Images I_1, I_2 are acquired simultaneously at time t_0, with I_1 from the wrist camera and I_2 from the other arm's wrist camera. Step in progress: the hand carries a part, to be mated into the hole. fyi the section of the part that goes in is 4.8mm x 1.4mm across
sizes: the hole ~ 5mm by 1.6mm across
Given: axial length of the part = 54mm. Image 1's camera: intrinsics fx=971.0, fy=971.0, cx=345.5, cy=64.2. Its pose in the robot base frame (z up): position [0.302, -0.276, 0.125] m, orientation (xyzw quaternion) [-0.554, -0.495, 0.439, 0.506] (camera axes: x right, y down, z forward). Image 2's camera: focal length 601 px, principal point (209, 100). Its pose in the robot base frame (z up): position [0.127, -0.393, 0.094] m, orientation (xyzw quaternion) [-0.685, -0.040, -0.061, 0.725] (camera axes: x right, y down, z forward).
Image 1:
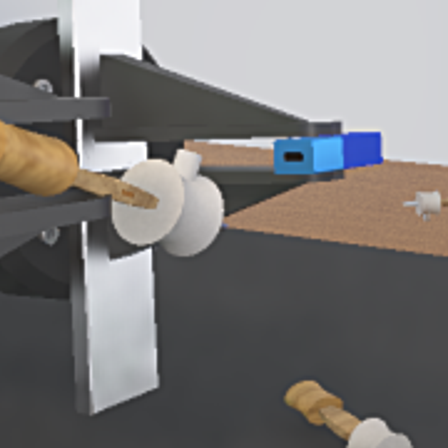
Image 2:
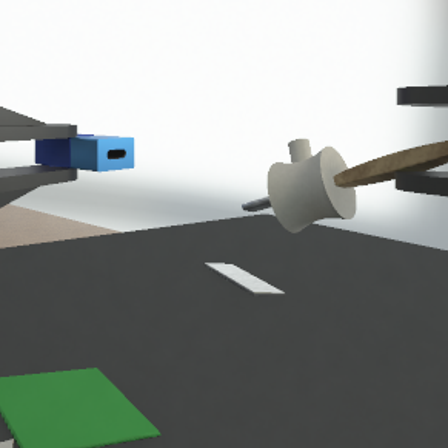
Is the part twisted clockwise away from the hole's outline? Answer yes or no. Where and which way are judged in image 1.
Yes
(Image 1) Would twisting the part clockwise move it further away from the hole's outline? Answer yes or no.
Yes
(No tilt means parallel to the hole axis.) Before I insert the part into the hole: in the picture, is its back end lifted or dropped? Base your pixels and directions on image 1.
Lifted
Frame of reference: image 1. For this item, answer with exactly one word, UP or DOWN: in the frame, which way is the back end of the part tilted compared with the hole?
UP
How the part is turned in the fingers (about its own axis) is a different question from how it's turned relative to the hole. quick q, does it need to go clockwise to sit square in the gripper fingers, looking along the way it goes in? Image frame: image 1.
no
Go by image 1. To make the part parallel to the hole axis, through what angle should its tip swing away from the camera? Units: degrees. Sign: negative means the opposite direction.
-12.0
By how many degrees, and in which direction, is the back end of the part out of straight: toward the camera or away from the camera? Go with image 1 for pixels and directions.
12.0°, toward the camera
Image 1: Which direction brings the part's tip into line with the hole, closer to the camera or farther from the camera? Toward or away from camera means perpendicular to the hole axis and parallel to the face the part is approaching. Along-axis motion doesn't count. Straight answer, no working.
Farther
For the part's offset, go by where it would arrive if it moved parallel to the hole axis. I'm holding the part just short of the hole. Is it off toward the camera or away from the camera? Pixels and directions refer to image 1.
It's off toward the camera.
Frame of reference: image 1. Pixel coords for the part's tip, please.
(217, 225)
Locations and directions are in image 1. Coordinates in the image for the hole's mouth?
(293, 157)
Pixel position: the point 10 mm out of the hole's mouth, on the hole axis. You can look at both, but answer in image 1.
(259, 161)
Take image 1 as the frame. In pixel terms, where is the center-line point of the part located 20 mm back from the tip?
(143, 200)
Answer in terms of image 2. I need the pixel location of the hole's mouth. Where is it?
(116, 154)
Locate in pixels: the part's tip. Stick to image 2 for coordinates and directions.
(248, 207)
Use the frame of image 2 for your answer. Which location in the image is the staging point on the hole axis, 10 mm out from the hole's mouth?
(147, 157)
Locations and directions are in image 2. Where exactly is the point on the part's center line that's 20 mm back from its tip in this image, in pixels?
(343, 181)
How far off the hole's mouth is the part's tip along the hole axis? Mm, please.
30 mm
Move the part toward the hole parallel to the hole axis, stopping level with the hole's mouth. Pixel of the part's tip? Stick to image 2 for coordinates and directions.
(142, 192)
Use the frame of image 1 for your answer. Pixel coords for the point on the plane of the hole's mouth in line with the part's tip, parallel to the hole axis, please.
(325, 203)
